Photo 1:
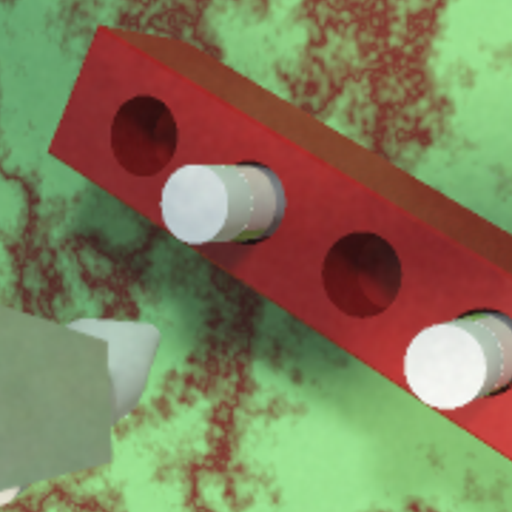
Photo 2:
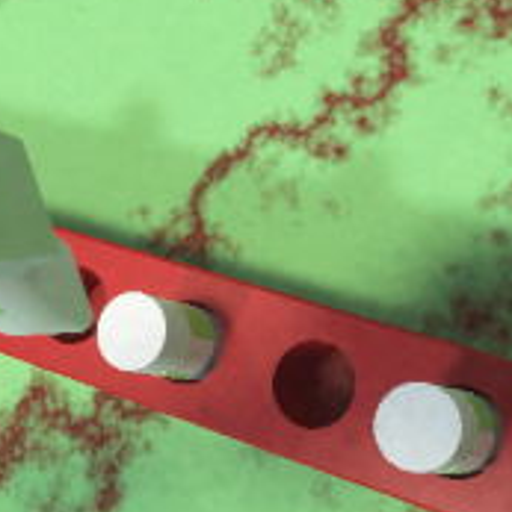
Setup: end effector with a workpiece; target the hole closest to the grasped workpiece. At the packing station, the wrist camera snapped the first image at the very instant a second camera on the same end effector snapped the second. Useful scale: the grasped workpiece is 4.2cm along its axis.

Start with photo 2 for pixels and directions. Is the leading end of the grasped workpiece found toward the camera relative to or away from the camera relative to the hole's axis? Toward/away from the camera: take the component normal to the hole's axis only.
away

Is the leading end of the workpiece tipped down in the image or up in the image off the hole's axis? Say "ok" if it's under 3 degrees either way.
down

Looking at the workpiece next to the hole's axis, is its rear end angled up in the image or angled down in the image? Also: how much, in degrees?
up, 14 degrees

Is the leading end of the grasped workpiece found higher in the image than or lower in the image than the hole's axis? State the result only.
higher

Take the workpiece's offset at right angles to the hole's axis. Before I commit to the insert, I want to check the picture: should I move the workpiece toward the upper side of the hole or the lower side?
Move it toward the lower side in the picture.

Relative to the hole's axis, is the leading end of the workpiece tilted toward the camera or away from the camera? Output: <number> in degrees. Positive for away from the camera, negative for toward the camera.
-4

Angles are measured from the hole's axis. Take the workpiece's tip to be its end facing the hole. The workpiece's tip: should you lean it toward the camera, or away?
away

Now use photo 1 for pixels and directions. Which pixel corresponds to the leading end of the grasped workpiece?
(149, 335)

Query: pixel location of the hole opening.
(361, 274)

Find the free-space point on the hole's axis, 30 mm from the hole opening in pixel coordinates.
(298, 284)

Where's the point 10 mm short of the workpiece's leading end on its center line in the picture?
(113, 359)

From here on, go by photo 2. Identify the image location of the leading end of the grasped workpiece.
(81, 319)

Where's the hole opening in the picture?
(313, 384)

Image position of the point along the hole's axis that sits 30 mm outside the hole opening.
(249, 373)

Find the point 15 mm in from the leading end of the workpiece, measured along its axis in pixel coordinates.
(24, 280)

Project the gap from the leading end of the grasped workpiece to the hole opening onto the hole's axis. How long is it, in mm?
84.2 mm

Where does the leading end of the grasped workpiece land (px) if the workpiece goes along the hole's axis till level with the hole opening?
(305, 364)

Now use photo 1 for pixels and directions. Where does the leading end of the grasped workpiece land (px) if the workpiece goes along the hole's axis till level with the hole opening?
(364, 295)

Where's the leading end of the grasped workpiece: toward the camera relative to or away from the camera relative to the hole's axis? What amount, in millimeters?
toward, 0.1 mm
